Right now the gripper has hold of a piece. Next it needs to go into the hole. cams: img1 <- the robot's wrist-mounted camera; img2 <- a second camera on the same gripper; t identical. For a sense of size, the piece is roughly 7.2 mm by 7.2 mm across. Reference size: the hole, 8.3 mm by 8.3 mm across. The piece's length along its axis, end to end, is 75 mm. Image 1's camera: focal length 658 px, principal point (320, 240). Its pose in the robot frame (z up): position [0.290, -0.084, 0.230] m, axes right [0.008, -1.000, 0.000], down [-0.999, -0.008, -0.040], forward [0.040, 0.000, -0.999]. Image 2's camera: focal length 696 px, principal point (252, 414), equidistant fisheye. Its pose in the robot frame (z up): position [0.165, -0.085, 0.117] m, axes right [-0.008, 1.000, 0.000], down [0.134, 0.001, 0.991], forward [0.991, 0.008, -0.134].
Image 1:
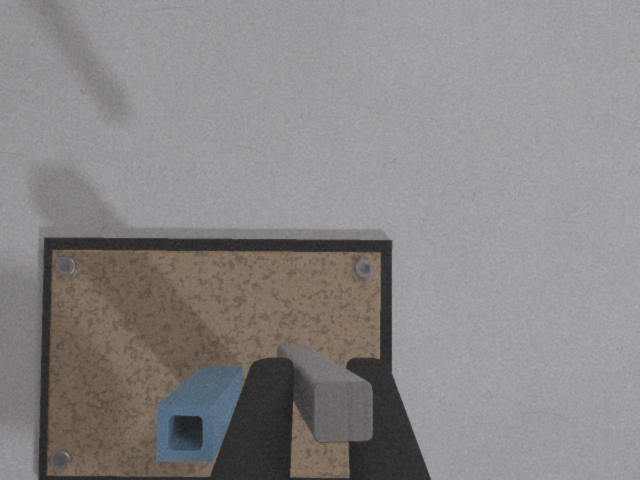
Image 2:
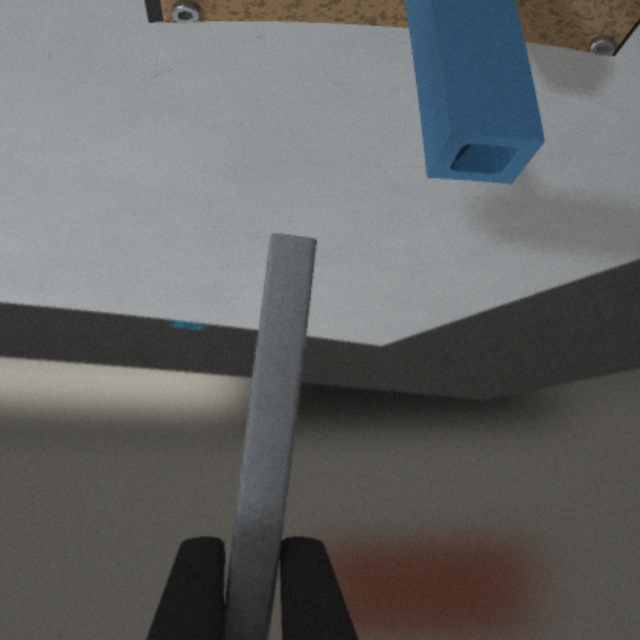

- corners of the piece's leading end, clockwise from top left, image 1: (277, 344), (308, 344), (308, 375), (277, 376)
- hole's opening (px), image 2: (483, 159)
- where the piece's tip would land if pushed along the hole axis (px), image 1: (293, 356)
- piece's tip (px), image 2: (292, 242)
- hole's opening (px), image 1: (185, 433)

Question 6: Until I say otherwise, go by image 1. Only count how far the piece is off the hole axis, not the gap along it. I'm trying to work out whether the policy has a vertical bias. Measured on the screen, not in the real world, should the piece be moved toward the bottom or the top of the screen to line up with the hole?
Bottom

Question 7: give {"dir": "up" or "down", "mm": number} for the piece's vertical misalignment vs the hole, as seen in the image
{"dir": "up", "mm": 18.4}
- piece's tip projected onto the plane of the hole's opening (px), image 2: (292, 206)
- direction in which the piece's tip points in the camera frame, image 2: [0.12, -0.99, 0.08]
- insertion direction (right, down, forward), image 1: [0.00, 0.04, 1.00]

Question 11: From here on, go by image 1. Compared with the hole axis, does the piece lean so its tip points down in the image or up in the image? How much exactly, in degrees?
down, 3 degrees

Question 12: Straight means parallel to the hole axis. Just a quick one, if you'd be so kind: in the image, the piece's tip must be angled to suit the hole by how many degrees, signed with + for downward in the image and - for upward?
-3°
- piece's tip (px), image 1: (292, 360)
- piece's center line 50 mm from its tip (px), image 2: (253, 562)

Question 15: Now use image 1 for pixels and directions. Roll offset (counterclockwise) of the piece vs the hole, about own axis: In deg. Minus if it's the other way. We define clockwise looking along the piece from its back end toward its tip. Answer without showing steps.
0
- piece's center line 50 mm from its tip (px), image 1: (318, 386)

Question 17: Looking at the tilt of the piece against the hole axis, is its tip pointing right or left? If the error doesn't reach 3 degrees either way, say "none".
left

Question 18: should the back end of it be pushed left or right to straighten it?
left
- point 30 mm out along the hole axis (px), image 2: (504, 367)
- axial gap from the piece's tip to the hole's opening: 6.4 mm

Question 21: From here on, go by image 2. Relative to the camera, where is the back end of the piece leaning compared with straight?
Away from the camera

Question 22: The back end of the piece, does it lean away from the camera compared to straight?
Yes

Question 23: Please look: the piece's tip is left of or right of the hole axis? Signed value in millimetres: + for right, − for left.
-29.4

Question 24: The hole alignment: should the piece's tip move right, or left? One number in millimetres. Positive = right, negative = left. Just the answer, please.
29.4
